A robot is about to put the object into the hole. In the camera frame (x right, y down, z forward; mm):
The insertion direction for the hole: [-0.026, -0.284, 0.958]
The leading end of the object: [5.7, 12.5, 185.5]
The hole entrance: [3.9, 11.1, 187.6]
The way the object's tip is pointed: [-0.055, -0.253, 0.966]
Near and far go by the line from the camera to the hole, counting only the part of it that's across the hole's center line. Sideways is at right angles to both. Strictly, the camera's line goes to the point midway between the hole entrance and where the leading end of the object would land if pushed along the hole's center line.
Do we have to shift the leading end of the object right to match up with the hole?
no
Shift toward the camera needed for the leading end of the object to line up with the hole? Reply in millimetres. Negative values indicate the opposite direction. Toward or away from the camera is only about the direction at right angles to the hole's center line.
1.0
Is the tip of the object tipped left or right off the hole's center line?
left
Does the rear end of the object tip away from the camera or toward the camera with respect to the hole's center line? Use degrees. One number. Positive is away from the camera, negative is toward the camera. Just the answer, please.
-2
